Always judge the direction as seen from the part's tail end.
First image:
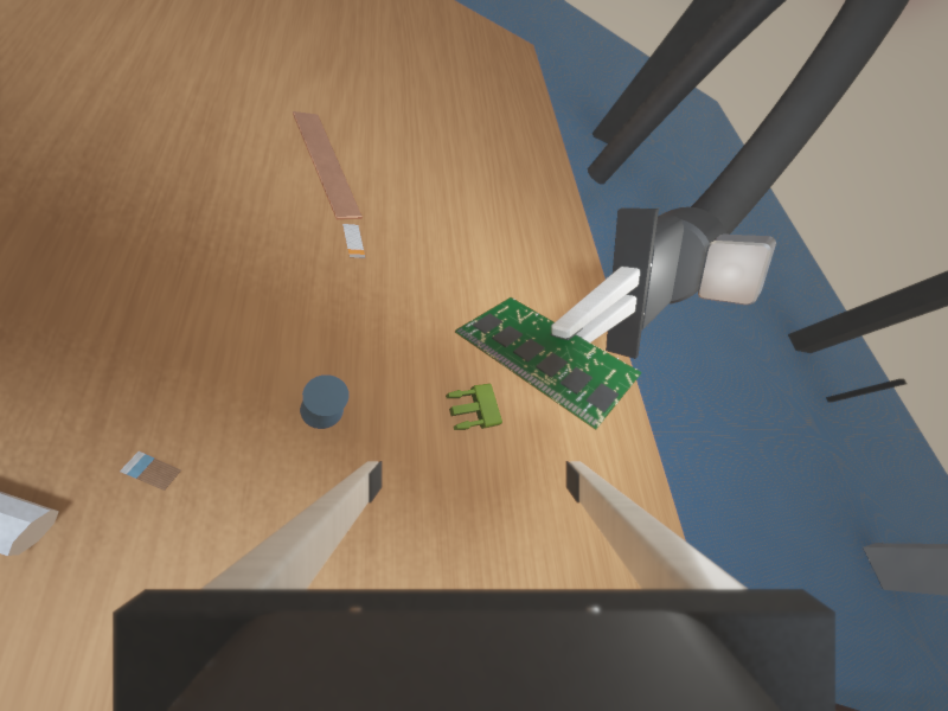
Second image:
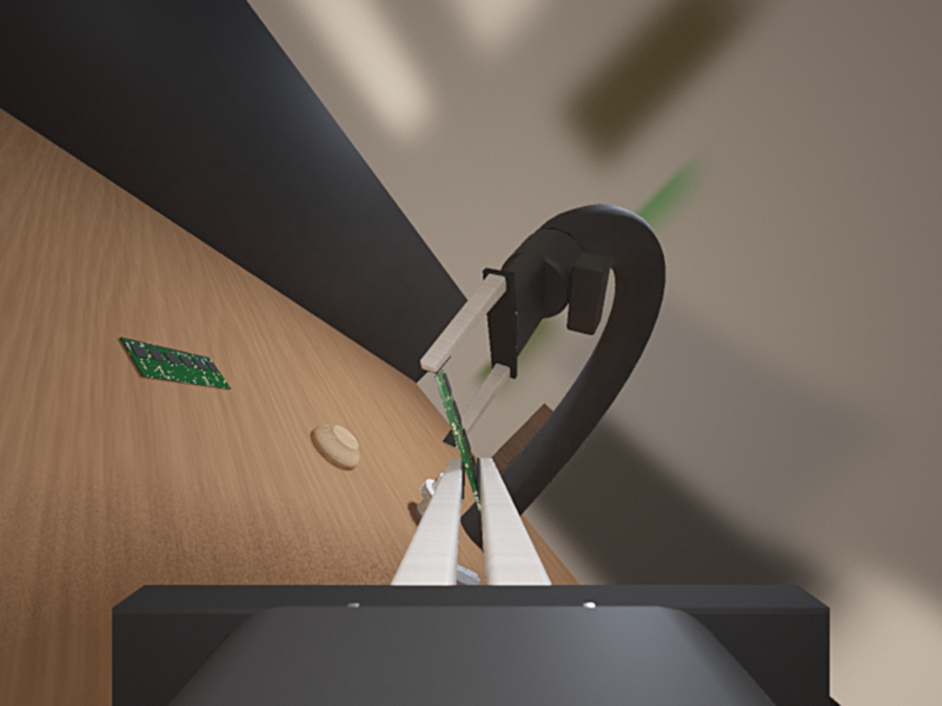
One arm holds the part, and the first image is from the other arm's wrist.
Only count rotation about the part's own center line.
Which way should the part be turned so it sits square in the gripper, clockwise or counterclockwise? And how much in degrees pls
clockwise, 18 degrees
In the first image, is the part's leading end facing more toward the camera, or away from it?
toward
